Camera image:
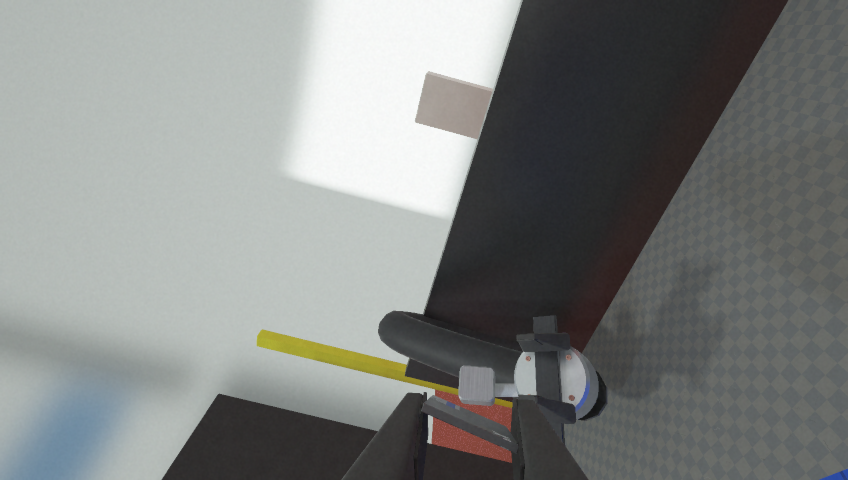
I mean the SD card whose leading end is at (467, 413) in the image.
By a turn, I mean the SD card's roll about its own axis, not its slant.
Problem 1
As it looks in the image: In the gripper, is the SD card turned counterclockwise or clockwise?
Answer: Clockwise
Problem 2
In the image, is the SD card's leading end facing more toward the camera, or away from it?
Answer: Away
